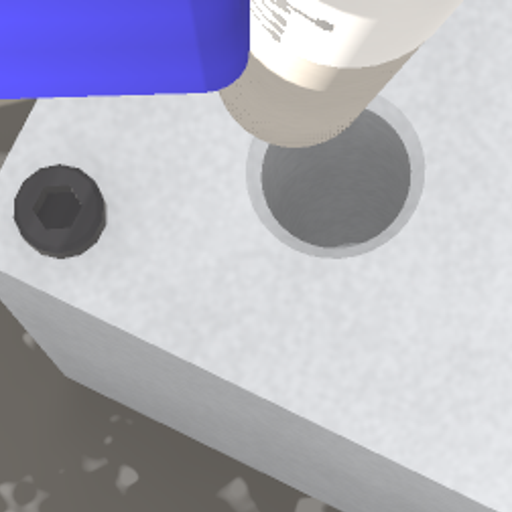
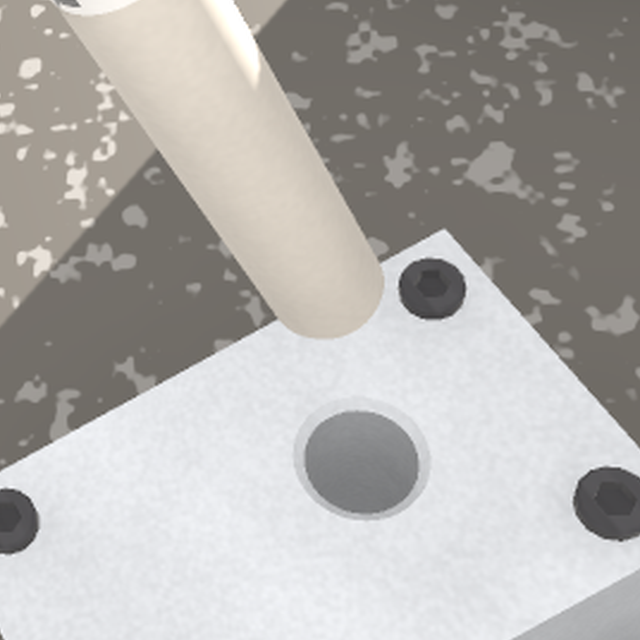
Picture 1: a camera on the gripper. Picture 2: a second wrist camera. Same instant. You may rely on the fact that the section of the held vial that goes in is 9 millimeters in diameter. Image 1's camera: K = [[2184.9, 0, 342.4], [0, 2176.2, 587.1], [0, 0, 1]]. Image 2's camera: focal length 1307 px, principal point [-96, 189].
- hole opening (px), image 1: [335, 171]
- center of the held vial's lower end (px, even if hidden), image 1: [293, 68]
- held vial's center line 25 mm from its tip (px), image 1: [320, 8]
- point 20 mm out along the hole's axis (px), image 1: [317, 73]
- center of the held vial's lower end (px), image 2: [330, 293]
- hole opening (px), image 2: [360, 457]
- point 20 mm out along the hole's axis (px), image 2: [359, 368]
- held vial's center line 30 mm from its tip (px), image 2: [192, 76]
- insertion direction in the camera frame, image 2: [0.28, 0.54, 0.79]
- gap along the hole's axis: 29.1 mm
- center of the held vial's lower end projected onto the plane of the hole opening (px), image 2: [337, 434]
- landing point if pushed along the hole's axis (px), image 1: [323, 211]

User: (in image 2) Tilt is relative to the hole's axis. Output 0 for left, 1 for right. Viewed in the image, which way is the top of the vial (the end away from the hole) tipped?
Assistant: 0

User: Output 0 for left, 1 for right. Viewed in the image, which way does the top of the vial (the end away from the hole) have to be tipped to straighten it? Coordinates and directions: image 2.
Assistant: 1

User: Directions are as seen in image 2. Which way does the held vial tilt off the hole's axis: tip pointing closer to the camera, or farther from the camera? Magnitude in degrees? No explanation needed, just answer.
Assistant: closer, 1.1°

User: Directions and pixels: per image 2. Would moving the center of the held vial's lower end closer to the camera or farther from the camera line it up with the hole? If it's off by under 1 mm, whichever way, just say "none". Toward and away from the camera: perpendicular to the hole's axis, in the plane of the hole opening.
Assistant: closer

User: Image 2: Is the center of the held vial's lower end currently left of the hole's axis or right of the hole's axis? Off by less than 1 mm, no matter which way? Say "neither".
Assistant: left

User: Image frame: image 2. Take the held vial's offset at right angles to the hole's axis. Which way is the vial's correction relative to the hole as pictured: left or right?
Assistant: Right
